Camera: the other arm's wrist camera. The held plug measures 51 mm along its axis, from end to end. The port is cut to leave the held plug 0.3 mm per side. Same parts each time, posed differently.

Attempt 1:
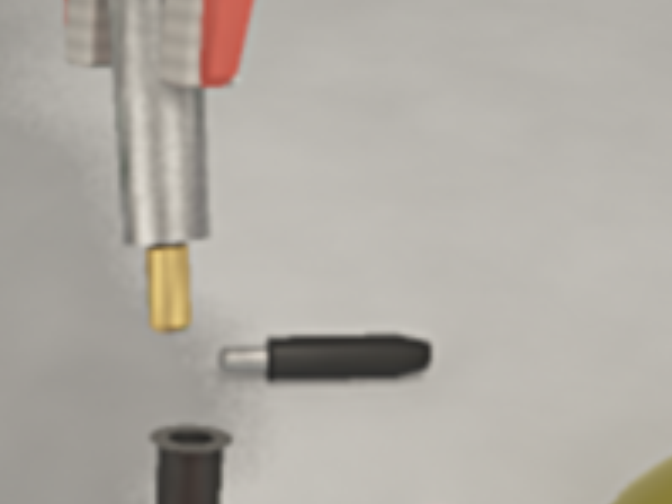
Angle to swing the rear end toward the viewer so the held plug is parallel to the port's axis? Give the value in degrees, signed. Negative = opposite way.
+7
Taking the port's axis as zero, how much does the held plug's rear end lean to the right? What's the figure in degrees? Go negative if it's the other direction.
-5

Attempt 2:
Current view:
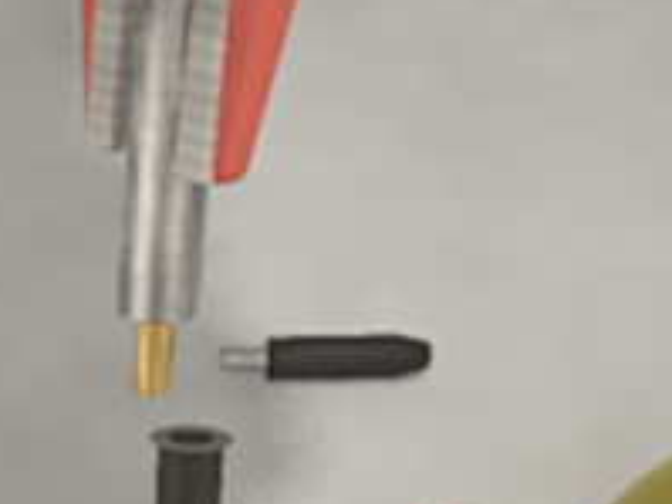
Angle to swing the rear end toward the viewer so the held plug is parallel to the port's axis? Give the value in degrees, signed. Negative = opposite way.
+1
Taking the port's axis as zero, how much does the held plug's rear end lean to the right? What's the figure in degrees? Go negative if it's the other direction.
+2

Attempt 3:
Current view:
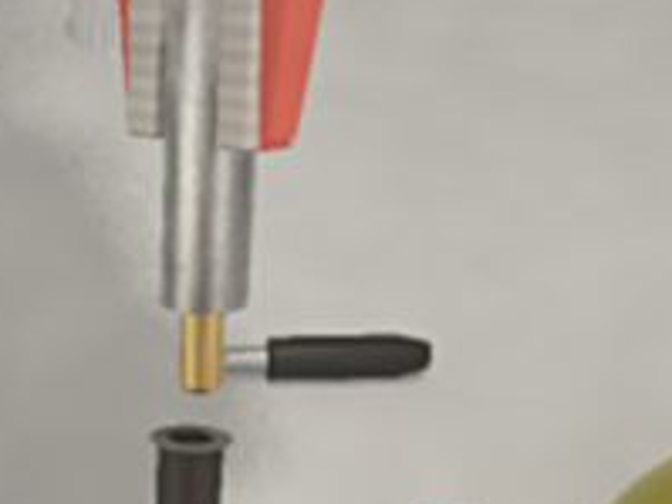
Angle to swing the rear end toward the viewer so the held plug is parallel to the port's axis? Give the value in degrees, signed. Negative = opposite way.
-1
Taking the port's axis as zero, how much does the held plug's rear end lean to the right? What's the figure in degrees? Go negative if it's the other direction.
0

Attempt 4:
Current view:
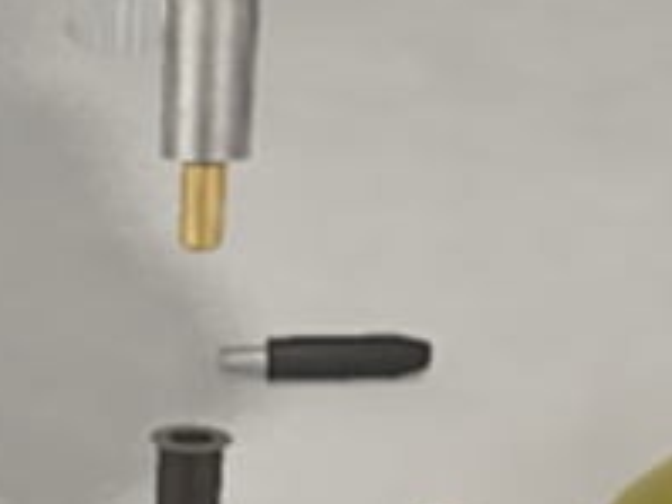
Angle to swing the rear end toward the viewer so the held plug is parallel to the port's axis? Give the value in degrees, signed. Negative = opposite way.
0
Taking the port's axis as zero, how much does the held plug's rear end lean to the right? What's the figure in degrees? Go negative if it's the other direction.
0

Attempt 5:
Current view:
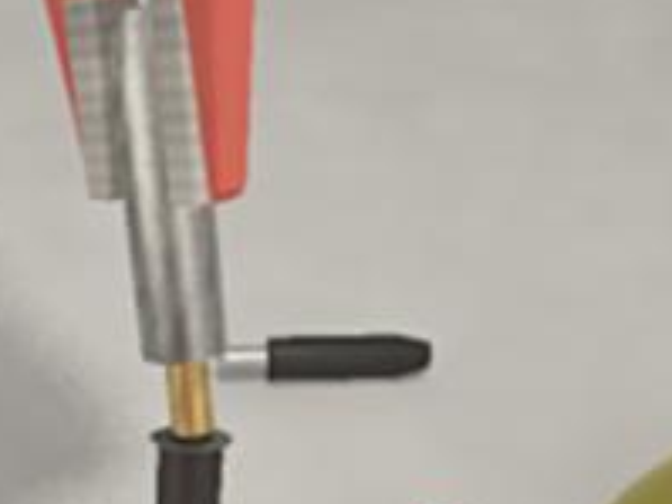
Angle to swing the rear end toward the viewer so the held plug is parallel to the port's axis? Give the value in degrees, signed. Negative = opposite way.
-1
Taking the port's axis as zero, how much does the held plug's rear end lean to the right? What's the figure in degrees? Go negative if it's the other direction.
-8

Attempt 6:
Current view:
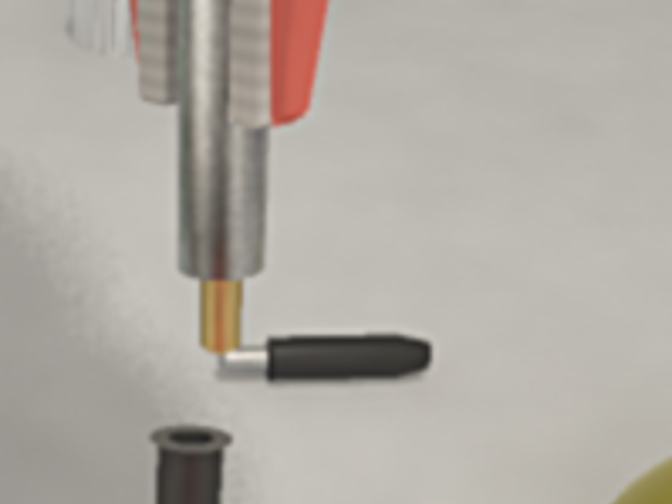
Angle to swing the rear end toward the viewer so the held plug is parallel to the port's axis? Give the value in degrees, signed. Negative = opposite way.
-8
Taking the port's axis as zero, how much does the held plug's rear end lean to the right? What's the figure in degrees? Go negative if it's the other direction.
-2

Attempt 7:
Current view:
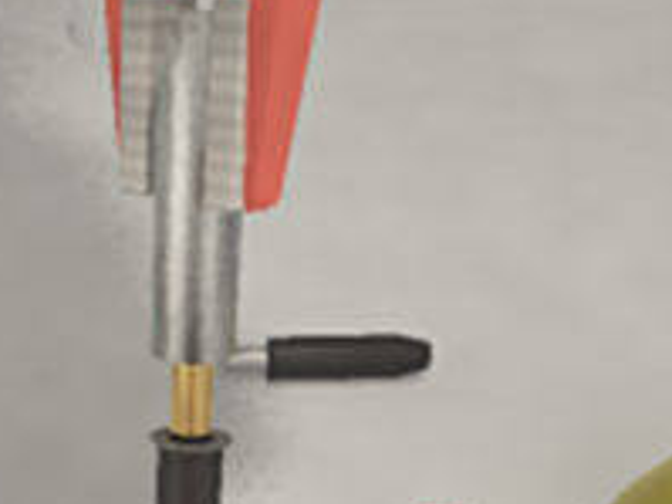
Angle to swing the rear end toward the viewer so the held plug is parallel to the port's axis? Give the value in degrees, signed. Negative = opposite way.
0
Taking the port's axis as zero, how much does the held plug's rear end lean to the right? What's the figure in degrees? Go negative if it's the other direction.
-1

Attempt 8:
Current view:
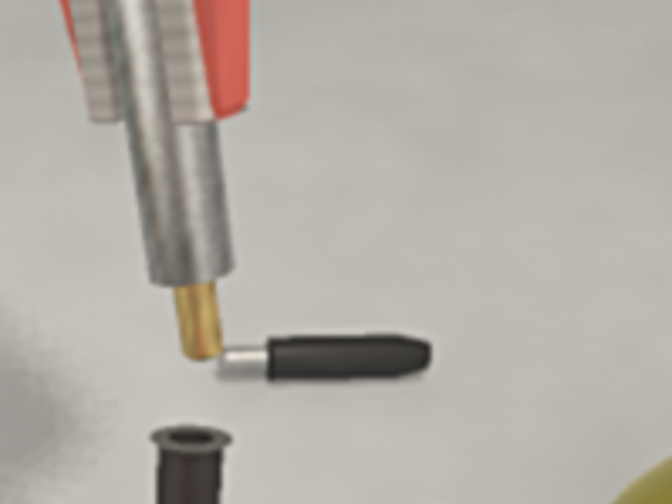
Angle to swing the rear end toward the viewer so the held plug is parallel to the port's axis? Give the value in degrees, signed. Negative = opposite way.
-4
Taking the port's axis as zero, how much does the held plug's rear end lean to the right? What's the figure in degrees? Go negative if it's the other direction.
-10
